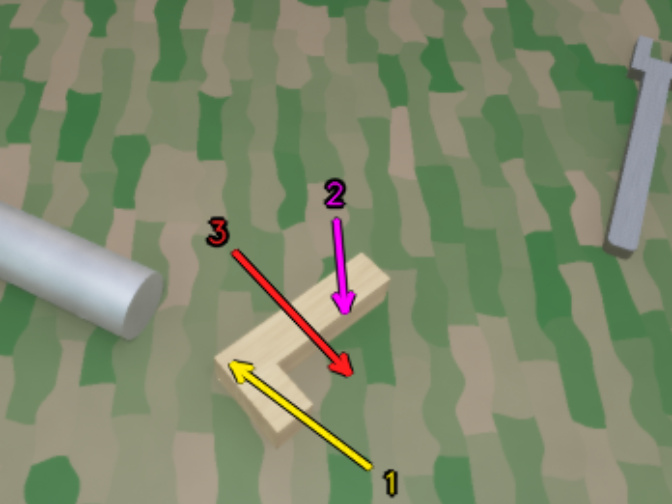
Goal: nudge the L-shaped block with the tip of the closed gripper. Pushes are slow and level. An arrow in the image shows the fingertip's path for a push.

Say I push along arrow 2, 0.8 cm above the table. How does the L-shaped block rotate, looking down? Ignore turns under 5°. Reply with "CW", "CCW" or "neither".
CW
